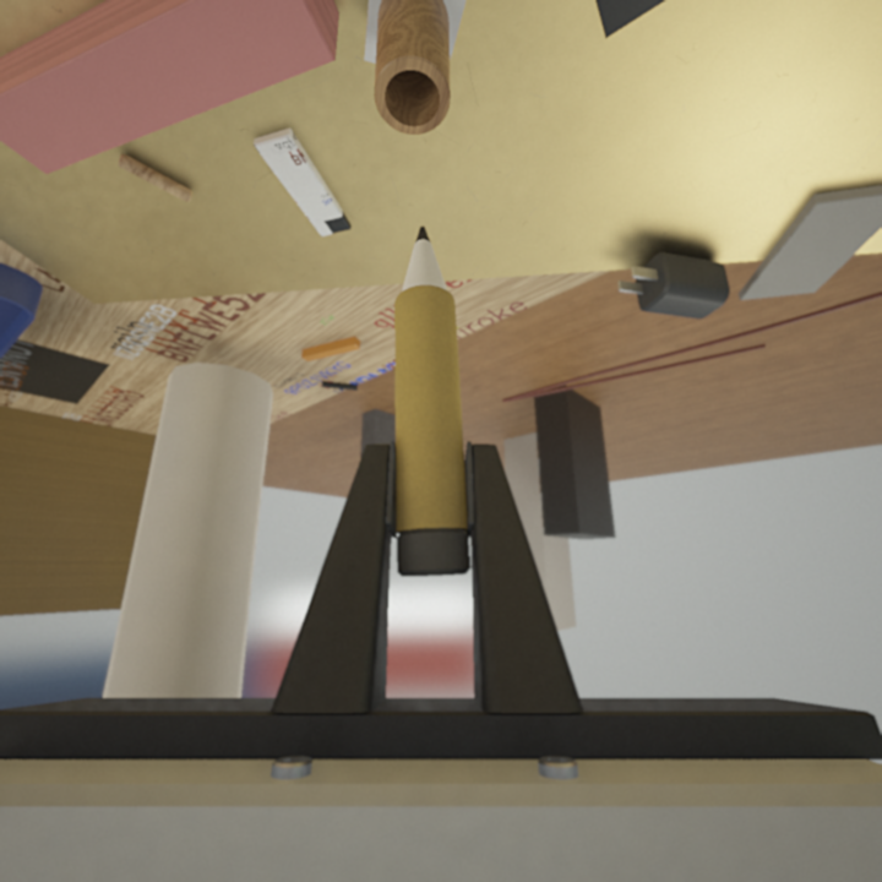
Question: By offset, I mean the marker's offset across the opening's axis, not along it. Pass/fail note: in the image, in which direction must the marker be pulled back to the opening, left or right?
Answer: Left
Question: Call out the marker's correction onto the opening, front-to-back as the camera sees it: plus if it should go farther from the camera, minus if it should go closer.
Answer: -3 mm
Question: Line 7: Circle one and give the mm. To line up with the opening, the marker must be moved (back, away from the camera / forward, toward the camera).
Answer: Forward, toward the camera, 3 mm
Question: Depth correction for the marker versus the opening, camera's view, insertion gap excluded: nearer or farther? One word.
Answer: nearer
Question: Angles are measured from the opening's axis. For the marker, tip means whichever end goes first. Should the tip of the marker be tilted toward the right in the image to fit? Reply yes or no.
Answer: yes
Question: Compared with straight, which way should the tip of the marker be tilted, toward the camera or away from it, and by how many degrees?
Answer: Toward the camera, 1.8°
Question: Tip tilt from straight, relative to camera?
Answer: 1.8° away from the camera.
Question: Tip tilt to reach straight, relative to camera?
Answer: 1.8° toward the camera.
